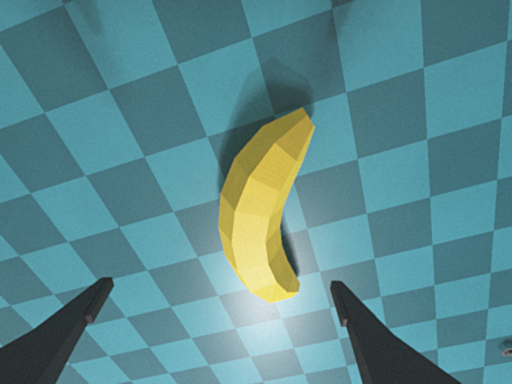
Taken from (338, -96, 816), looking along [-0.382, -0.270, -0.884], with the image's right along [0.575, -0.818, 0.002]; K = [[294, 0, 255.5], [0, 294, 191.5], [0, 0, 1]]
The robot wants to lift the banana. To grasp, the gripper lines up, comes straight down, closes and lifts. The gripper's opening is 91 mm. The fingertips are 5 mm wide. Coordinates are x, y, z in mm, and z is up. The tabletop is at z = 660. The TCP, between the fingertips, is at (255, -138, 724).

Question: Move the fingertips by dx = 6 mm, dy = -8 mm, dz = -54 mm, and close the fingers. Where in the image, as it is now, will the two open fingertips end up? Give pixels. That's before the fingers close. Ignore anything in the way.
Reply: (170, 211) and (326, 214)

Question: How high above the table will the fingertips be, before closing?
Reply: 10 mm

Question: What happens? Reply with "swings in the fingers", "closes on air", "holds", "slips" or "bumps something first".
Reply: holds

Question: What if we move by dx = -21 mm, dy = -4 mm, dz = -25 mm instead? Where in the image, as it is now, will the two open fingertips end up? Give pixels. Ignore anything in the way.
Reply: (125, 273) and (298, 276)

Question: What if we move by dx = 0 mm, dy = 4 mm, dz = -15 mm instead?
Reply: (120, 253) and (316, 256)

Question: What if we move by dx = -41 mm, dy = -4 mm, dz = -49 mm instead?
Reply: (128, 266) and (274, 268)

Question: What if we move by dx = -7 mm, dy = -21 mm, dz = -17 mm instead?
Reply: (163, 281) and (345, 284)

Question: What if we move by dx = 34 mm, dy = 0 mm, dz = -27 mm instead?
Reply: (168, 191) and (367, 195)

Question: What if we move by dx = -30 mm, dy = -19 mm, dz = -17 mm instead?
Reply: (140, 306) and (312, 308)

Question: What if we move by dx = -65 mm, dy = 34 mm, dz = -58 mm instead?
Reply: (62, 254) and (203, 256)
